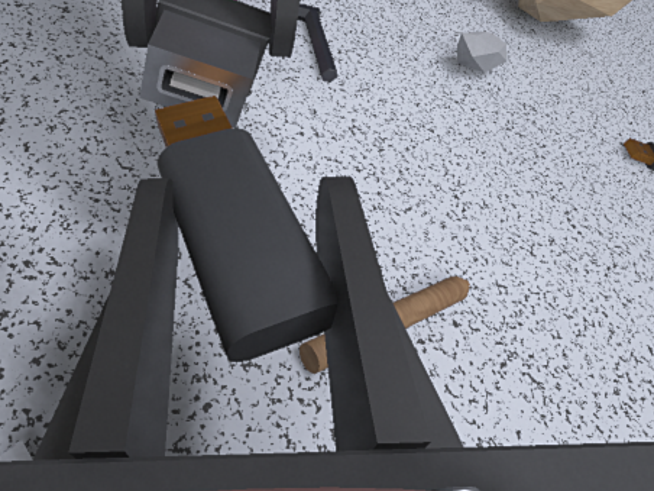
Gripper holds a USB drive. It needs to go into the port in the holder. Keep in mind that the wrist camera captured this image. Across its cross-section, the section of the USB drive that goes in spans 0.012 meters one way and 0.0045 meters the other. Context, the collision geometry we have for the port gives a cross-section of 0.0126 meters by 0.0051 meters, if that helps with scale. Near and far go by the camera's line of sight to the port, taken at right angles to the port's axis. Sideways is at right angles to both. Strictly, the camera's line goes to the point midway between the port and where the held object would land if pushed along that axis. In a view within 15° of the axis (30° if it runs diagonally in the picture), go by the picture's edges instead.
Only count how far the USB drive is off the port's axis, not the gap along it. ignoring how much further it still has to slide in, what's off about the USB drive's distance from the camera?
it's too far

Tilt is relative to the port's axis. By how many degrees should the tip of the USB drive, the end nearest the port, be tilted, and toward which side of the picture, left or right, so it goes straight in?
26° to the right

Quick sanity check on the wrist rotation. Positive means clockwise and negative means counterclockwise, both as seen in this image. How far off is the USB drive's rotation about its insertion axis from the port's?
-18°

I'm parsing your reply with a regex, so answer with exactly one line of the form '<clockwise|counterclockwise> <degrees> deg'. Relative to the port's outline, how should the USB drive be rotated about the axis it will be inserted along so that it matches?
clockwise 18 deg
